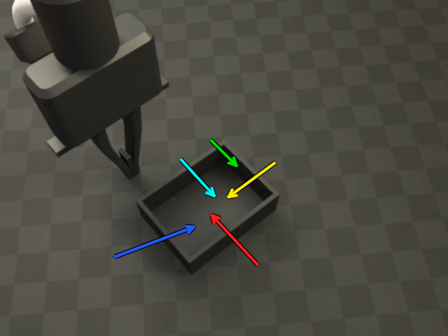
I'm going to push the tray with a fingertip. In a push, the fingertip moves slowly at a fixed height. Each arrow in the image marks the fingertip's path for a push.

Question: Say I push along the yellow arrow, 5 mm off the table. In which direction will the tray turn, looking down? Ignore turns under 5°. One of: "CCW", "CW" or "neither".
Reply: neither

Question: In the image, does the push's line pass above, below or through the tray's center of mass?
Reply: Through it

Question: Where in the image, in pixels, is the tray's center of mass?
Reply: (208, 207)

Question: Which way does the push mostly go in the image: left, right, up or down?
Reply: left
